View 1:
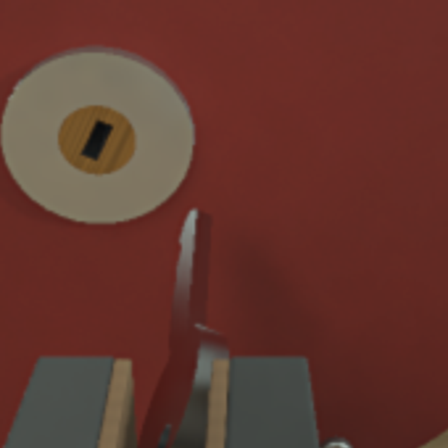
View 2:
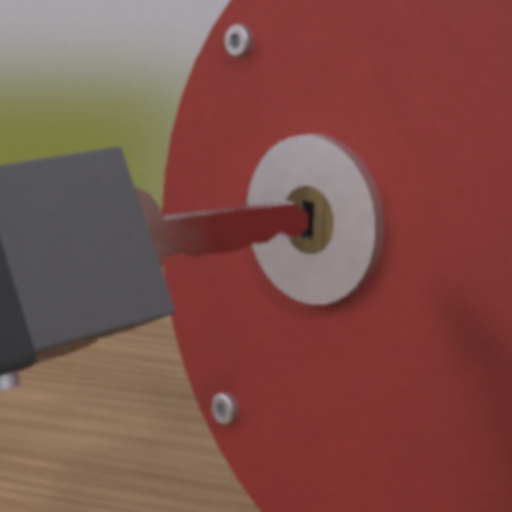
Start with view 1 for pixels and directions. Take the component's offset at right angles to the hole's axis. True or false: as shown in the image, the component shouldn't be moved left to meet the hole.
False
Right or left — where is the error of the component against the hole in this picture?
Right
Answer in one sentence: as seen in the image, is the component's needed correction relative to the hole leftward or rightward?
Its needed correction is leftward.
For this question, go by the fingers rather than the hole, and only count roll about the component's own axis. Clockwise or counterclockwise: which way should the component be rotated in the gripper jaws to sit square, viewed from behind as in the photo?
Counterclockwise
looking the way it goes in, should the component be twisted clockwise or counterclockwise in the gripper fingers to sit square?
counterclockwise
